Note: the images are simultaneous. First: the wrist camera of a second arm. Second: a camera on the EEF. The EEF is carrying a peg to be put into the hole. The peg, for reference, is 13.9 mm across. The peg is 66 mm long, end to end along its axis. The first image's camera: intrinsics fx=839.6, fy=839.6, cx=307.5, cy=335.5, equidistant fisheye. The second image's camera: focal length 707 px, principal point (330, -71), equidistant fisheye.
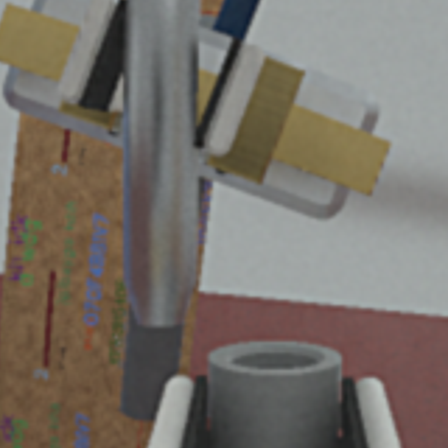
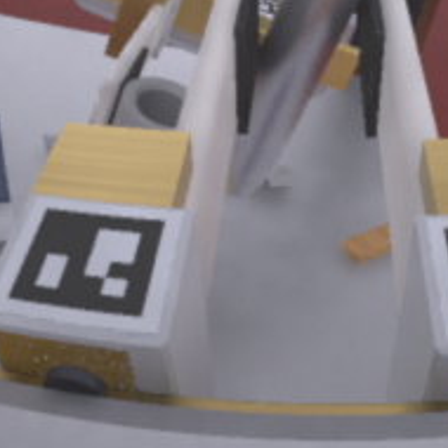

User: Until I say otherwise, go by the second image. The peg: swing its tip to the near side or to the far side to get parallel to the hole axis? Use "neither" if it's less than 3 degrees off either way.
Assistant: neither
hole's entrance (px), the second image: (164, 104)
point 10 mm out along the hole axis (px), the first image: (275, 296)
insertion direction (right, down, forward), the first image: [-0.02, 0.97, 0.22]
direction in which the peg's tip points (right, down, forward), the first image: [-0.02, 0.98, 0.20]
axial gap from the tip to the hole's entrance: 1.4 mm
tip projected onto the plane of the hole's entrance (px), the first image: (161, 329)
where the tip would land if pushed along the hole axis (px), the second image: (232, 186)
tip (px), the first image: (160, 322)
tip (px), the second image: (234, 182)
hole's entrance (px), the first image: (274, 356)
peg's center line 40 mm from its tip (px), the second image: (297, 47)

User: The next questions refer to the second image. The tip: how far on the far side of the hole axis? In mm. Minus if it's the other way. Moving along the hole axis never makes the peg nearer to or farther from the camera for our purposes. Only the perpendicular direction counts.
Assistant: -19.2

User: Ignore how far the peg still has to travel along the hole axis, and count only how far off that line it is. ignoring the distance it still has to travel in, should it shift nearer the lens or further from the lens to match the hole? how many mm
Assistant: further from the lens, 19.2 mm
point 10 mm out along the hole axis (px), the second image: (175, 74)

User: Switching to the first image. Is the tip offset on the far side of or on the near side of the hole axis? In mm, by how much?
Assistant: far side, 21.6 mm

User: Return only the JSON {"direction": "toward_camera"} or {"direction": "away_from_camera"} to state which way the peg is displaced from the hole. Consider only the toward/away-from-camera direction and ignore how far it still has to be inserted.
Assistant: {"direction": "away_from_camera"}
